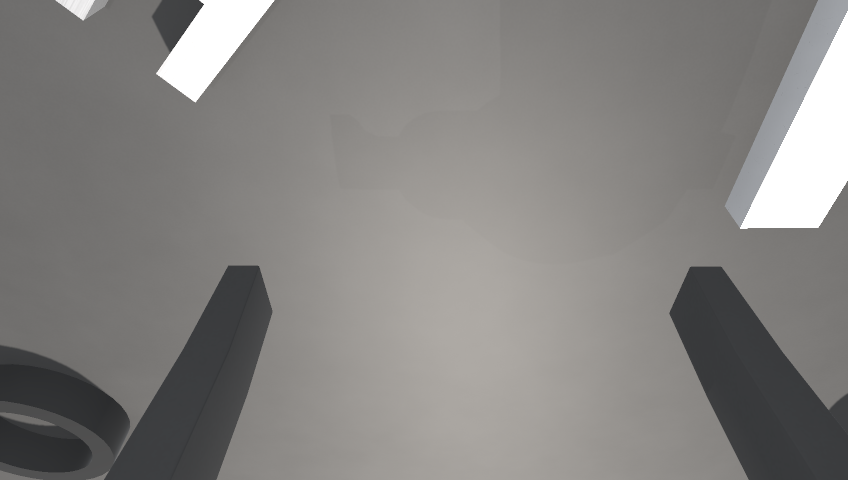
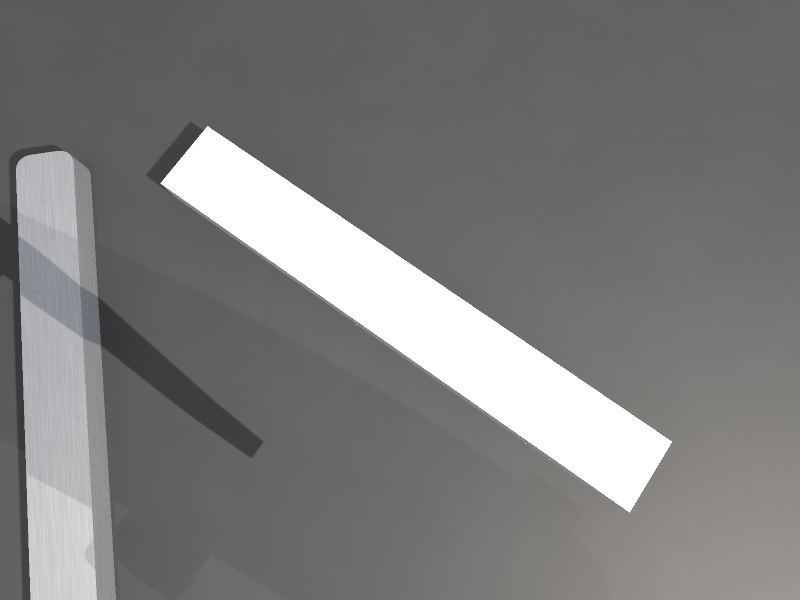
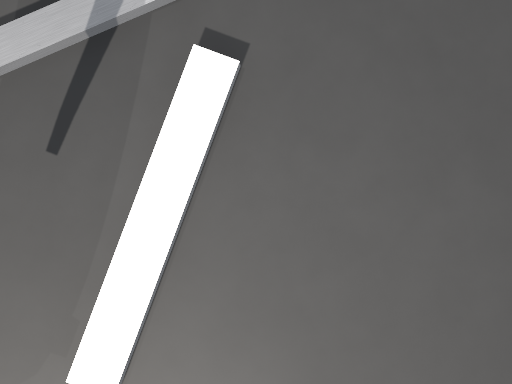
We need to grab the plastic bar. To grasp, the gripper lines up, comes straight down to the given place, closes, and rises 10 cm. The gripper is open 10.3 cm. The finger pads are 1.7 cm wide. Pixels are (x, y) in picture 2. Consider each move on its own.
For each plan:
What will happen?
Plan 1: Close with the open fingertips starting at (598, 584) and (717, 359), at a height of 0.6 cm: It's held firmly, and lifts cleanly.
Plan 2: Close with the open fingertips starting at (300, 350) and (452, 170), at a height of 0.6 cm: It's held firmly, and lifts cleanly.
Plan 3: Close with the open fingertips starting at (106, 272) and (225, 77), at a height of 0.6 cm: A finger hits the wrench on the way in.
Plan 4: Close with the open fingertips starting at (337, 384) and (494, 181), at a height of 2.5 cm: The fingers miss it, and close on air.
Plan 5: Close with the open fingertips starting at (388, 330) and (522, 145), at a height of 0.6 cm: A finger hits the plastic bar on the way in.
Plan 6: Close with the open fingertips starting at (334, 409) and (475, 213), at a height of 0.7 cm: It's held firmly, and lifts cleanly.
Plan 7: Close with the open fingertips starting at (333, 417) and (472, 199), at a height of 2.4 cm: The fingers miss it, and close on air.
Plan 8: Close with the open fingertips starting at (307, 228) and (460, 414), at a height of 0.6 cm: A finger hits the plastic bar on the way in.
